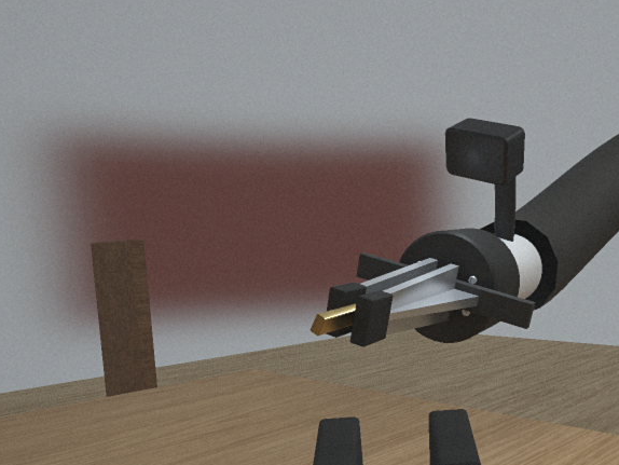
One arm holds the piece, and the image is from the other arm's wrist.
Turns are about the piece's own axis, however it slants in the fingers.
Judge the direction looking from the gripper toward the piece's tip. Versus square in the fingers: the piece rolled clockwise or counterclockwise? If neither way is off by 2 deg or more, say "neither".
Counterclockwise
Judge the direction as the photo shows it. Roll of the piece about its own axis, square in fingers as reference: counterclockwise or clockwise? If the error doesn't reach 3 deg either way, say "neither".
Clockwise
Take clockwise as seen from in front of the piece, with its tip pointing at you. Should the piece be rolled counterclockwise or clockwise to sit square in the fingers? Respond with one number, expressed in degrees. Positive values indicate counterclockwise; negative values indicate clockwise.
17
